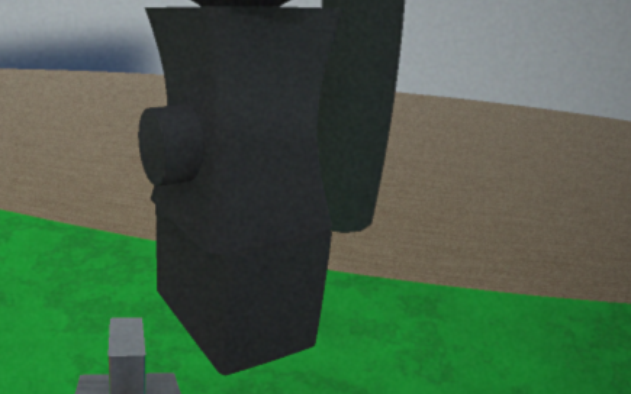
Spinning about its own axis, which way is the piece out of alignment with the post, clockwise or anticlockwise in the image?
It's out anticlockwise.

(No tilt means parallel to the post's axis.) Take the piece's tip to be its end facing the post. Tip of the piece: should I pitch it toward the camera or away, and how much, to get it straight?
Toward, 12°

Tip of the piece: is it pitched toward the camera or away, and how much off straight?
Away, 12°

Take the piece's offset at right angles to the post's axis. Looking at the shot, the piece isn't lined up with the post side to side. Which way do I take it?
Left
